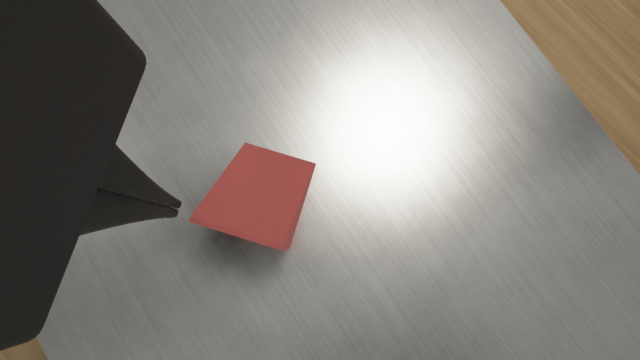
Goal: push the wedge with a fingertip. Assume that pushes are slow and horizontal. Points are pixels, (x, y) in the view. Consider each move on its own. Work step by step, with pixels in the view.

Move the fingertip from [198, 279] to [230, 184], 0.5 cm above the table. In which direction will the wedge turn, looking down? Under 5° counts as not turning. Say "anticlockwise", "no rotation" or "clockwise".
Center of mass: [258, 204]
Looking along the push, its line passes 1.8 cm left of the center of mass.
Pushing on the left turns it clockwise.
Answer: clockwise

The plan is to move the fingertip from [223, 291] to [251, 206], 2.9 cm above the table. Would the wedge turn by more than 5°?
Center of mass: [258, 204]
The line of the push goes through the center of mass.
That leaves almost no lever to turn it.
Answer: No.

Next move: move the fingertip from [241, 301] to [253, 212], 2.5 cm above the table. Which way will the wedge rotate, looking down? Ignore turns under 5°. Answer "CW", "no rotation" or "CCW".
Center of mass: [258, 204]
The line of the push goes through the center of mass.
That leaves almost no lever to turn it.
Answer: no rotation
